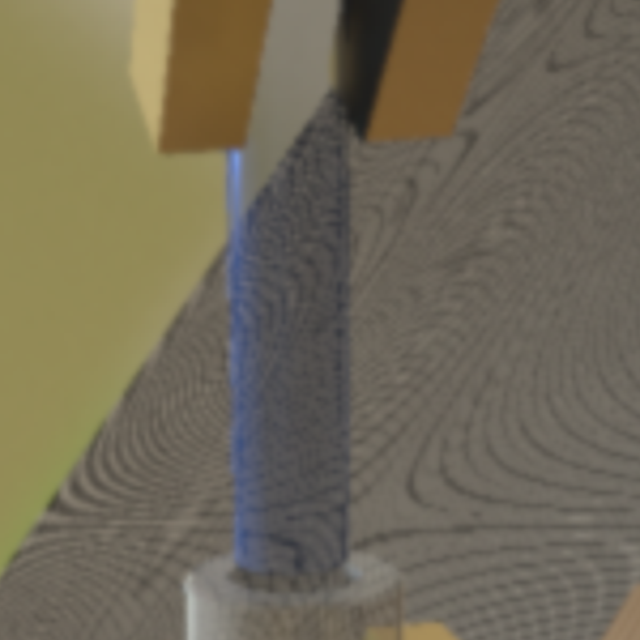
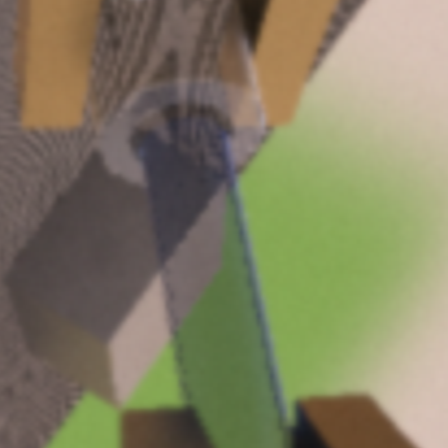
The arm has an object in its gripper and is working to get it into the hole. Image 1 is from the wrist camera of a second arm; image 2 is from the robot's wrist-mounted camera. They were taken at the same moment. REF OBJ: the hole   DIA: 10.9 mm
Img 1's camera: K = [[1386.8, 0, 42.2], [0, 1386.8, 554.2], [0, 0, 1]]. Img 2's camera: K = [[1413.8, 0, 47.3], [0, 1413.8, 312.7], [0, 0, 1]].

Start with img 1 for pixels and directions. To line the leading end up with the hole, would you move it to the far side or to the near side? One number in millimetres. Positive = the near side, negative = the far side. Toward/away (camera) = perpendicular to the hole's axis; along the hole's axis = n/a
-0.1

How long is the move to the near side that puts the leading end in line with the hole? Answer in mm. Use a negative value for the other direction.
-0.1

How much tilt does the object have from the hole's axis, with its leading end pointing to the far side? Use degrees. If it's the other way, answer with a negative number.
0.0
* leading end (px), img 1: [292, 559]
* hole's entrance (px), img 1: [293, 574]
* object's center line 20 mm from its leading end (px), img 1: [289, 316]
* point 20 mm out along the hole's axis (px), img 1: [289, 333]
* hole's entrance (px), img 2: [181, 137]
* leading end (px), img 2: [183, 146]
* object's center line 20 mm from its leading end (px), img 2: [214, 307]
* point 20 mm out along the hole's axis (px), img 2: [211, 296]
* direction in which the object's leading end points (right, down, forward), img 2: [-0.10, -0.84, 0.53]
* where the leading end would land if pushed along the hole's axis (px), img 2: [181, 136]
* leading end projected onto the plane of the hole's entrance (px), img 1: [292, 574]
